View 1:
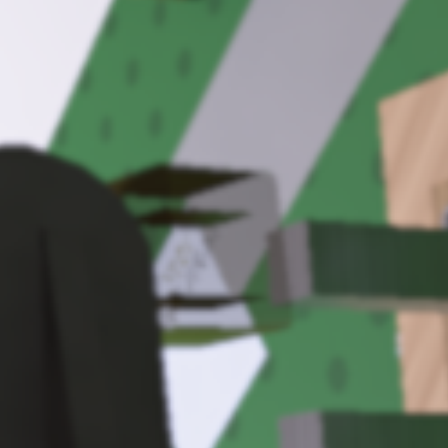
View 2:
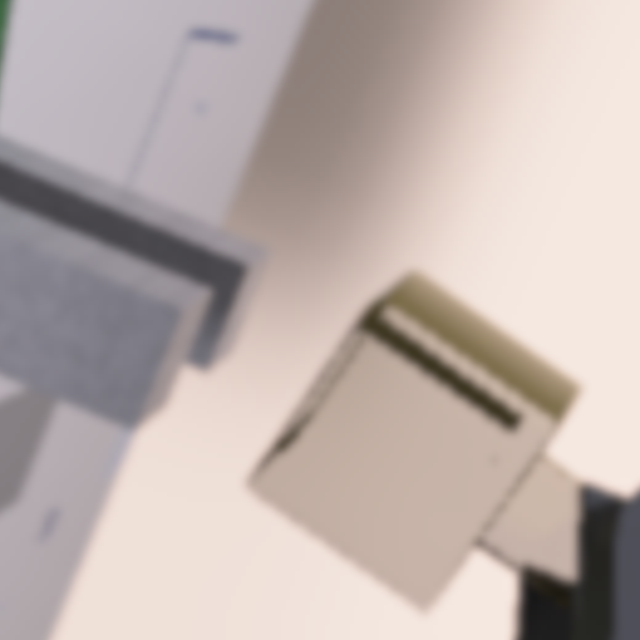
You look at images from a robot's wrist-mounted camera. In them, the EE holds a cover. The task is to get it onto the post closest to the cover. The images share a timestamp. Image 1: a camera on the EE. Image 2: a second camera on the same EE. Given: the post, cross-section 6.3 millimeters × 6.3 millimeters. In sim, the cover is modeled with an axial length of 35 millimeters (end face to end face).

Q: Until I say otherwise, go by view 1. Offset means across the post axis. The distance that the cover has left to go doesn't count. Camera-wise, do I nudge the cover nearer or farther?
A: farther

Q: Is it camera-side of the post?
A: Yes.

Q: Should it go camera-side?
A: No.

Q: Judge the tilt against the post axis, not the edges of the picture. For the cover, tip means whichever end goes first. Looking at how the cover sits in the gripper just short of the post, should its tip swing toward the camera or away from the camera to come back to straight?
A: Its tip should swing 12° toward the camera.

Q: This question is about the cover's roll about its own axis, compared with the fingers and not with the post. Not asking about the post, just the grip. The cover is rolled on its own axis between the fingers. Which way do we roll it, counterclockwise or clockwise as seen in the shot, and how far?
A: Counterclockwise, 25°
